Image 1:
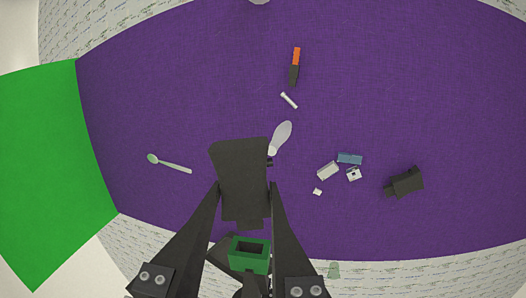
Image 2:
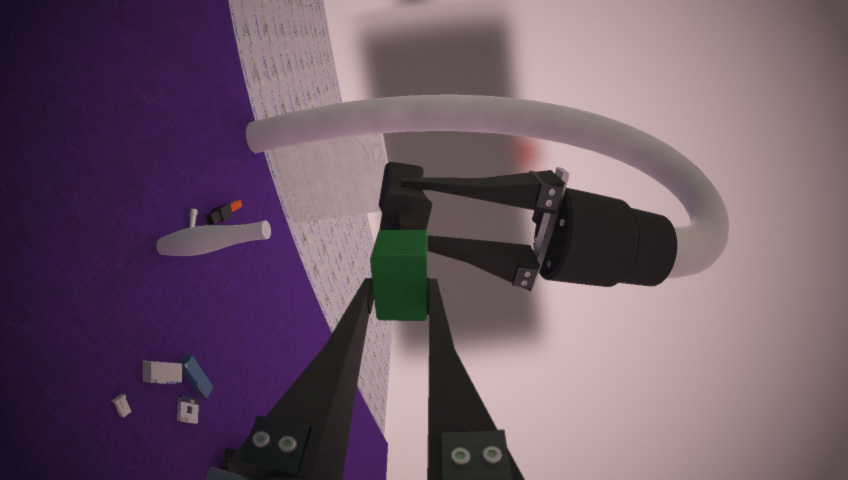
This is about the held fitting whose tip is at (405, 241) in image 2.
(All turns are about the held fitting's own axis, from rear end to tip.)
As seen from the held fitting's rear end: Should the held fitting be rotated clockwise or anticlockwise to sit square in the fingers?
clockwise
